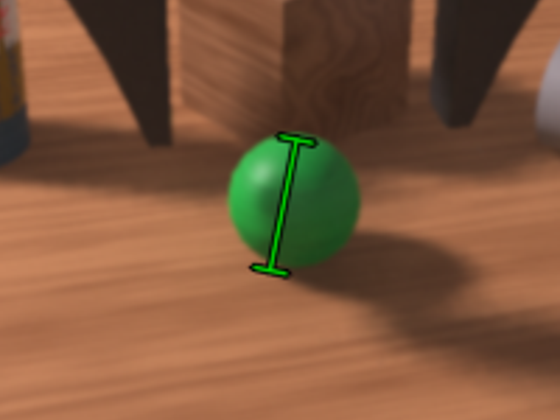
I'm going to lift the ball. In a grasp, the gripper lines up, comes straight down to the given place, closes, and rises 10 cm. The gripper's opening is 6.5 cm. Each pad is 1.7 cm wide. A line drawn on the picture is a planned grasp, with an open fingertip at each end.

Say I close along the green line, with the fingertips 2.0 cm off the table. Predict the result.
It's held firmly, and lifts cleanly.
